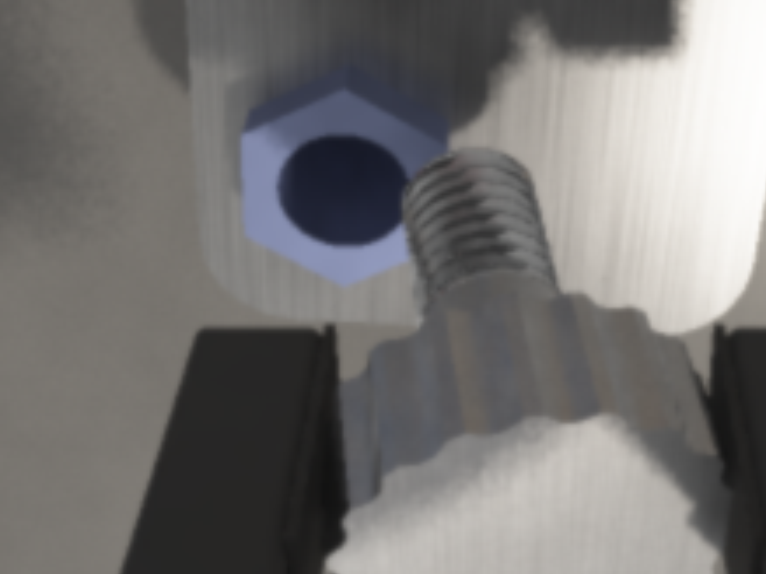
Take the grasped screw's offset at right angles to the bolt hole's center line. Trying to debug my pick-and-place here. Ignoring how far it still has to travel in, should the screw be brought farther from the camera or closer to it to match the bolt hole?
Farther

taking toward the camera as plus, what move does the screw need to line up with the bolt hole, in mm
-6.8 mm

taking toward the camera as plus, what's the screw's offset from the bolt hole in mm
+6.8 mm

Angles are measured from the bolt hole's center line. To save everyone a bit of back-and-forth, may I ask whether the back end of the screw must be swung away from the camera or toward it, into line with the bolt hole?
Toward

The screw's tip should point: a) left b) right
b

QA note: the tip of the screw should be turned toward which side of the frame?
Right

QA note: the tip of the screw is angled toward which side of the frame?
Left

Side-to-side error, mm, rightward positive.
14.7 mm

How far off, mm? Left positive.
-14.7 mm

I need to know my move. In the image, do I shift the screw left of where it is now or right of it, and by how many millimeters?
Left of it, 14.7 mm
